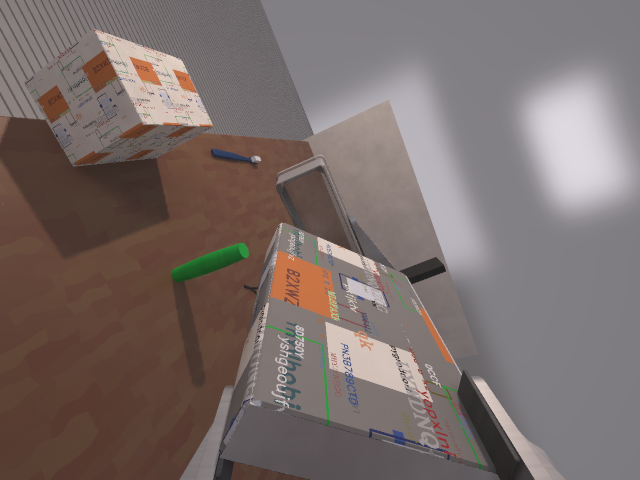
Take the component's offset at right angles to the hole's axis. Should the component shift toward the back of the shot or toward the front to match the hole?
Toward the front

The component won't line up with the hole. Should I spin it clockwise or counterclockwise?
Spin it 40.7° clockwise.

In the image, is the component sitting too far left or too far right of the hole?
Right

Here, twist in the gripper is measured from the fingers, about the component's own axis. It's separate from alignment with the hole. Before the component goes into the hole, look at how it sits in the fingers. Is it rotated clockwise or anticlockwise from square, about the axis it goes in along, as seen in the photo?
It's rotated clockwise from square.

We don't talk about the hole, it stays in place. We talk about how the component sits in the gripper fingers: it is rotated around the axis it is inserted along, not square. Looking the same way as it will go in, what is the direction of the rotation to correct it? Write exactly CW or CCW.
CCW
